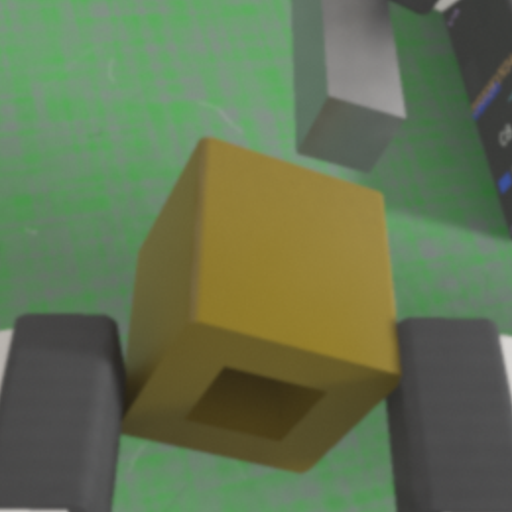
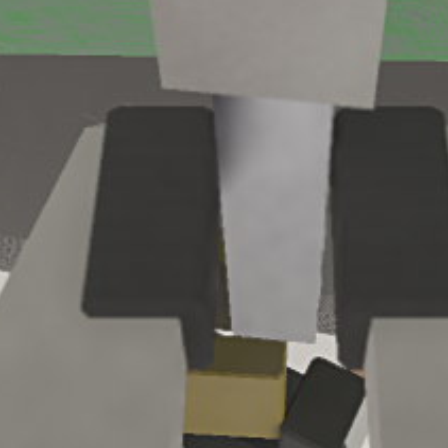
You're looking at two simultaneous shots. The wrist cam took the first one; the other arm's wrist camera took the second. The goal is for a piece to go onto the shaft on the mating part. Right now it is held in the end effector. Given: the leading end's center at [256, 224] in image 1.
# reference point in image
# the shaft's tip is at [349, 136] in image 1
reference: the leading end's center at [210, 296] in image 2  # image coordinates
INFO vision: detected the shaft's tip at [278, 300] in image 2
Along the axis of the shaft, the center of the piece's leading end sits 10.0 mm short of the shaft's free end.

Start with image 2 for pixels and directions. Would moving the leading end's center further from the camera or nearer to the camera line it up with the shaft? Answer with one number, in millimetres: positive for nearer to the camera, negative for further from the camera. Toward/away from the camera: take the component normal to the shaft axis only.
6

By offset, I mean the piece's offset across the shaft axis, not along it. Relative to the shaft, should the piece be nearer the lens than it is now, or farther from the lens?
Nearer

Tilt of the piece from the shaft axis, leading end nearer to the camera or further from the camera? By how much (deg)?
0 degrees

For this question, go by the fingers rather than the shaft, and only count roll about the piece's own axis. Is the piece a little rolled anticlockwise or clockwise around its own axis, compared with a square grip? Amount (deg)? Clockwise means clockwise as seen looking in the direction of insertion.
Clockwise, 24 degrees

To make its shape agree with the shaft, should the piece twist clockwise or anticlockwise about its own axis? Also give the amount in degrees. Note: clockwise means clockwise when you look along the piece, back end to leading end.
Anticlockwise, 4 degrees

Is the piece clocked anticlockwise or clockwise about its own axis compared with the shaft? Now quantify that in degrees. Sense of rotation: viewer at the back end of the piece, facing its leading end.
Clockwise, 4 degrees
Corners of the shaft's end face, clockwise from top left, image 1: [328, 95], [405, 118], [369, 173], [295, 153]
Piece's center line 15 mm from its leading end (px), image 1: [254, 369]
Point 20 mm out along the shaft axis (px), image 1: [365, 308]
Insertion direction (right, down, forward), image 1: [0.01, -0.75, 0.66]
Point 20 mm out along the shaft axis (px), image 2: [278, 379]
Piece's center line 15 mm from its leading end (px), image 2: [216, 352]
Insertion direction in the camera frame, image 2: [0.00, -0.65, -0.76]
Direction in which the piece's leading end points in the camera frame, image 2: [0.00, -0.65, -0.76]
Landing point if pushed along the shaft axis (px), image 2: [205, 252]
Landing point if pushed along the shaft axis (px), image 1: [256, 145]

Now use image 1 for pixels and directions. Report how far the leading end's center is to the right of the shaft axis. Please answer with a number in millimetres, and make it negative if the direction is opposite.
-9

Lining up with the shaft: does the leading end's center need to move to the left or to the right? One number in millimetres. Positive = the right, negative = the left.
9
